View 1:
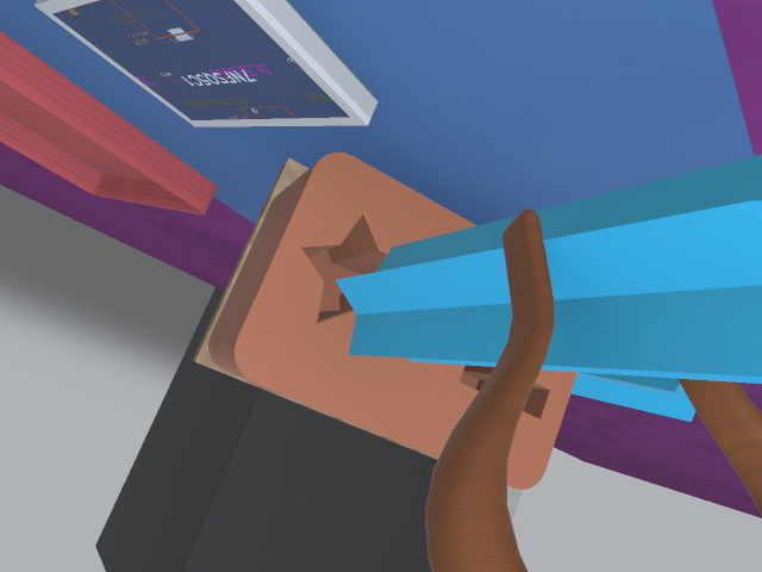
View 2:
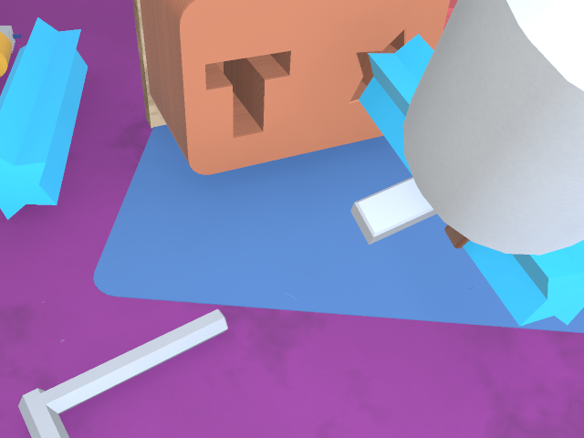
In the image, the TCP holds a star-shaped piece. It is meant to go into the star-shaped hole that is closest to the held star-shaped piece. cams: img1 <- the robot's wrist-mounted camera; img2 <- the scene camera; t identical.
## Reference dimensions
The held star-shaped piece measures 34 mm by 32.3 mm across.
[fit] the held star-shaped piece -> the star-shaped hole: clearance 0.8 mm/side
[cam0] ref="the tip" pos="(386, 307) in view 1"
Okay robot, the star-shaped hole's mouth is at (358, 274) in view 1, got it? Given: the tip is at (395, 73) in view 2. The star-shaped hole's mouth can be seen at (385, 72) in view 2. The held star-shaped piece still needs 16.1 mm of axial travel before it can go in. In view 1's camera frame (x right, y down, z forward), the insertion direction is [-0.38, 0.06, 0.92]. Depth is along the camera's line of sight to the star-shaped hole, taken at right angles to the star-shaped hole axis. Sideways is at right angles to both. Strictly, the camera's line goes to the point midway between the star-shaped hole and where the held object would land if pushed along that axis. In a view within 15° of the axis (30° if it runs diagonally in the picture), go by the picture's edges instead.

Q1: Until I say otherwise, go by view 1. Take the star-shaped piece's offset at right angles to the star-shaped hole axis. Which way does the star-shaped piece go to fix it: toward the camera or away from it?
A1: Toward the camera, 1.0 mm.

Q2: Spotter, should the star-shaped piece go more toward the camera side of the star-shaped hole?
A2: Yes

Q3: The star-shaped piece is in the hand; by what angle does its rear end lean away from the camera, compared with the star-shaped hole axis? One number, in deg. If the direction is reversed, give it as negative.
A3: 6.7

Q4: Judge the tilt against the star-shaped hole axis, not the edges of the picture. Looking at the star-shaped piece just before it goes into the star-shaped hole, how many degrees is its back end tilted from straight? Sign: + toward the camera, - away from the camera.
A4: -6.7°

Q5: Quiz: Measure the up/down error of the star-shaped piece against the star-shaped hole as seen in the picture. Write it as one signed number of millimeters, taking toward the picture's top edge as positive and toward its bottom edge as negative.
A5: -11.0 mm

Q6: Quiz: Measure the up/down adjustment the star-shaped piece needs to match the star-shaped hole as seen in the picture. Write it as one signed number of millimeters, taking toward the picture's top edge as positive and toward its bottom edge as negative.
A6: +11.0 mm
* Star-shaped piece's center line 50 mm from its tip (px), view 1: (498, 298)
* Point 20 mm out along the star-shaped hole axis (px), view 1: (383, 269)
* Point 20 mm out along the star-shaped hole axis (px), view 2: (411, 95)
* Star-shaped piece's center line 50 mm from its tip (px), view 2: (458, 149)
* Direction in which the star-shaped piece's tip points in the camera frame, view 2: [-0.32, -0.68, 0.66]
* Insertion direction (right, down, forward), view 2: [-0.42, -0.61, 0.67]
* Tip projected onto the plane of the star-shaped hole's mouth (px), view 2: (375, 56)
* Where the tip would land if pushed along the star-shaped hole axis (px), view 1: (366, 309)

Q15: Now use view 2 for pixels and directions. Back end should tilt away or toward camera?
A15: away

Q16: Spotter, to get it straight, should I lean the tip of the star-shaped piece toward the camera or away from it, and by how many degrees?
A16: Toward the camera, 2.1°

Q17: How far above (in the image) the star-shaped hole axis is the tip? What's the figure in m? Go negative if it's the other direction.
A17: 0.0023
